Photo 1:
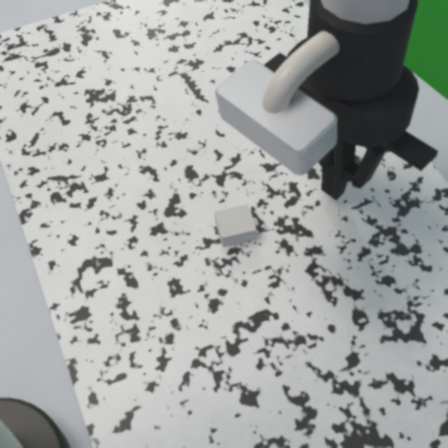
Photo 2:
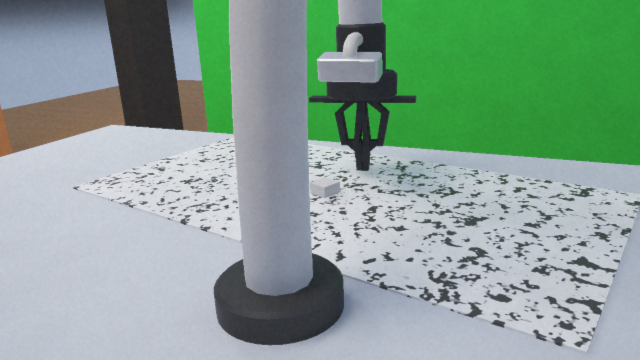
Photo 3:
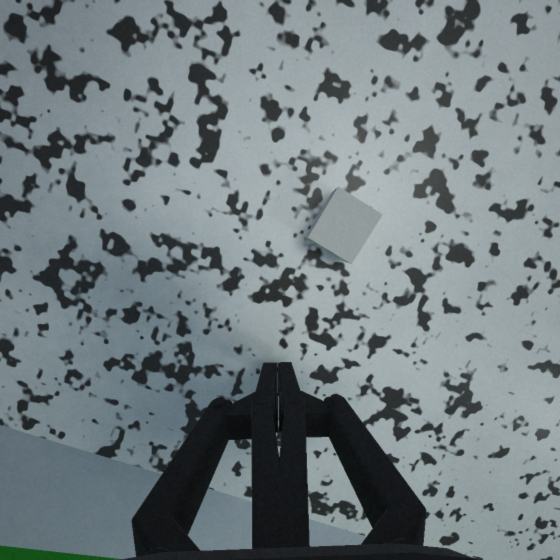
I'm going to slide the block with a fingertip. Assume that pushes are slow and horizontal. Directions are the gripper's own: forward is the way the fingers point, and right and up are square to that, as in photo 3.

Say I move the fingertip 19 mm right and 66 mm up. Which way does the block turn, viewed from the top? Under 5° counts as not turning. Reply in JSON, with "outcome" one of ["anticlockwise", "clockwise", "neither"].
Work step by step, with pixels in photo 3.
The push goes from (277, 371) to (315, 236).
In photo 3, it goes mostly up.
The center of mass is at (341, 226).
The push's line passes left of the center of mass.
Pushing up, left of the center of mass, turns it clockwise.
Answer: {"outcome": "clockwise"}

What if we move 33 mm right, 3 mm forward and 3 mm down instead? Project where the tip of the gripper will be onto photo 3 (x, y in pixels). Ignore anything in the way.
(342, 371)
